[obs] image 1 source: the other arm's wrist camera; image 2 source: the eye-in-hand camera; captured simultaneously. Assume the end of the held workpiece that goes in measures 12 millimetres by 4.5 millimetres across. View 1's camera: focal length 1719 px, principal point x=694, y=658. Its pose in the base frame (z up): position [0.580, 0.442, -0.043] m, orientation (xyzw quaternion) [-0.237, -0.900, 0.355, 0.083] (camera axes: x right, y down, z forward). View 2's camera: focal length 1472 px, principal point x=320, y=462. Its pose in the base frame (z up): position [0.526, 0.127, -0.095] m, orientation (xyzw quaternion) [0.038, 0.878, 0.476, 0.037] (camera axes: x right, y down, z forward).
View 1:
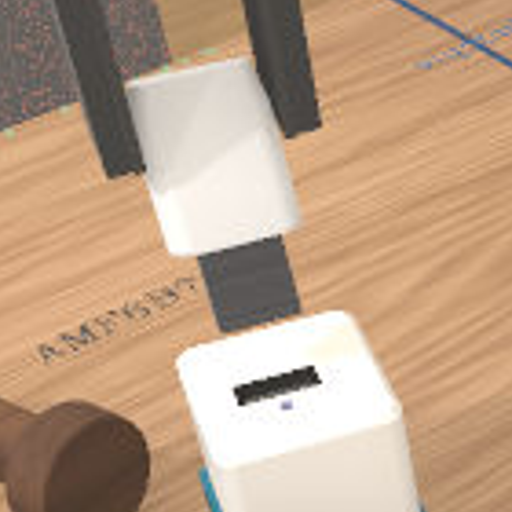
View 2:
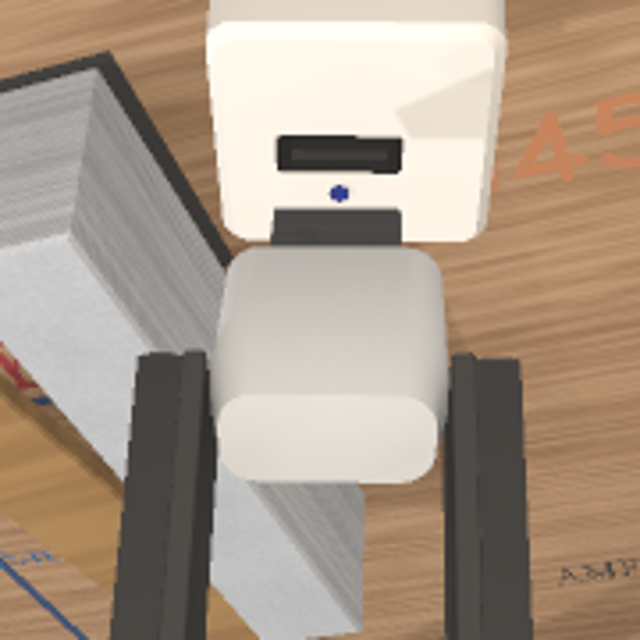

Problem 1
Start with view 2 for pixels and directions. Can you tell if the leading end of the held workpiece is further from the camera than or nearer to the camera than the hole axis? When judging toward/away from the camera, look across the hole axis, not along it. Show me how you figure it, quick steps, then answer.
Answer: View 2: tip at x=337, y=228, hole at x=339, y=154
View 1: tip at x=260, y=320, hole at x=276, y=385
Let g be the gap along the axis, d the offset away from view 2's camera, and s the offset to the right in view 2
s ≈ 0.0 mm
In view 2 it looks 6.9 mm out along the axis: 0.71 g + 0.7 d = 6.9
In view 1 it looks 9.5 mm out along the axis: 0.8 g - 0.59 d + 0.05 s = 9.5
Solving: g = 11.0 mm, d = -1.3 mm
=> nearer
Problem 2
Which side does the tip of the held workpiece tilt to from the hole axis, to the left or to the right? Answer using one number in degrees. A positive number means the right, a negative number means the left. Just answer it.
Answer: 1
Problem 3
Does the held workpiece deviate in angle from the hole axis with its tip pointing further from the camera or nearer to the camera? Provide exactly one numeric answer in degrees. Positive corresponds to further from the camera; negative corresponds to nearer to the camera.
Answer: 21
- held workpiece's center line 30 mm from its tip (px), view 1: x=198, y=109
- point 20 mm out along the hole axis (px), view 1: x=248, y=272
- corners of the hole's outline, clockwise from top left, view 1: x=230, y=387, x=313, y=364, x=322, y=383, x=239, y=407
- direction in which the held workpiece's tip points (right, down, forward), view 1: [0.16, 0.87, 0.46]
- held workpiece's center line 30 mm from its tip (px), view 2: x=328, y=403
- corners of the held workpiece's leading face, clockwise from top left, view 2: x=274, y=206, x=401, y=207, x=399, y=250, x=275, y=248
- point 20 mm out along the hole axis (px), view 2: x=334, y=311
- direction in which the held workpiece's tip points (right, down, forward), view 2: [0.03, -0.59, 0.81]
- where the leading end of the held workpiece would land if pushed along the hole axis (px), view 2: x=339, y=146
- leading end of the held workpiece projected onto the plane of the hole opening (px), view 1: x=275, y=380
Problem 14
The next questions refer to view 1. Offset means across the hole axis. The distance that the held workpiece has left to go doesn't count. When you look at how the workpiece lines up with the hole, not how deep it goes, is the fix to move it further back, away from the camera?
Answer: No
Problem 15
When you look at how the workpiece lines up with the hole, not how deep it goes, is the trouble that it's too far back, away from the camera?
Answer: Yes
